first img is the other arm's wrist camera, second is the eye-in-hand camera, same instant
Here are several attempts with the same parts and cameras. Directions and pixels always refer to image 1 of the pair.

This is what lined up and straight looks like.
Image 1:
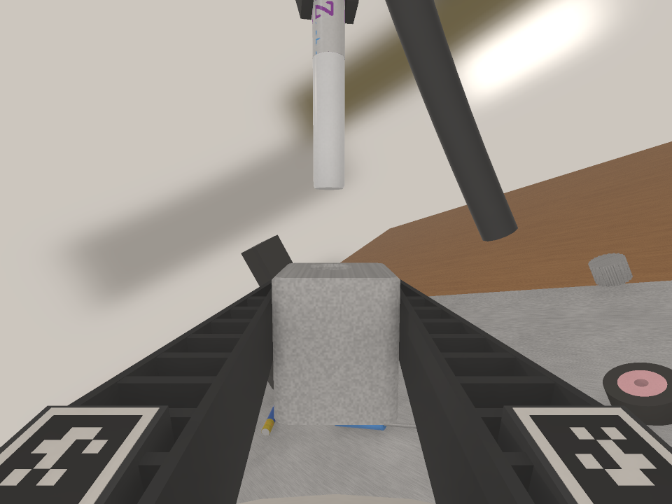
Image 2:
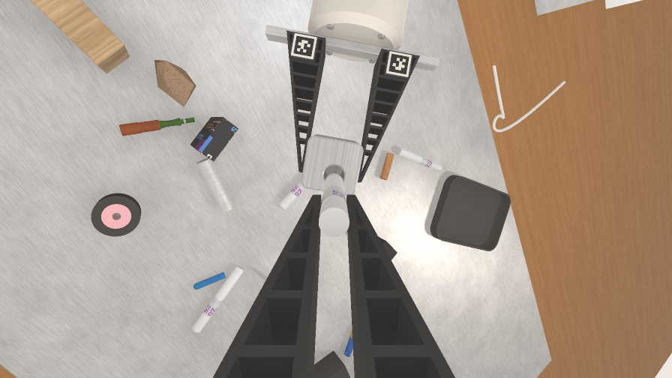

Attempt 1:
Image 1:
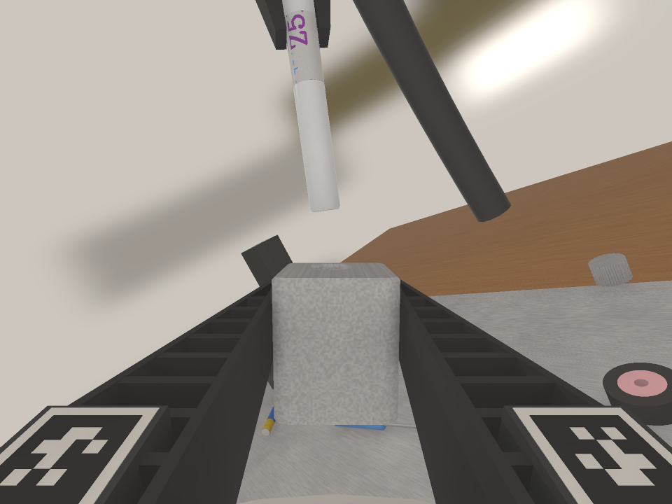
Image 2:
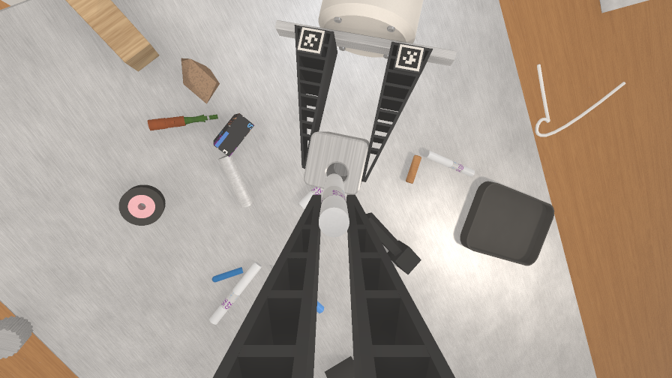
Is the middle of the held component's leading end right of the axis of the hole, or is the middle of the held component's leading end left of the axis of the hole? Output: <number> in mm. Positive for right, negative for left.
-1.2

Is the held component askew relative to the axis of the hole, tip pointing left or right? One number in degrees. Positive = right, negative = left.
8

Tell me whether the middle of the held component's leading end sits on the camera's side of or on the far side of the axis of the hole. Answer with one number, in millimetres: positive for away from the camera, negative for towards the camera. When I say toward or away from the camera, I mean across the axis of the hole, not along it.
2.6
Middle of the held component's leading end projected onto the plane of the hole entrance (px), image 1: (325,265)
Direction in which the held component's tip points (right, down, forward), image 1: [0.13, 0.99, 0.11]
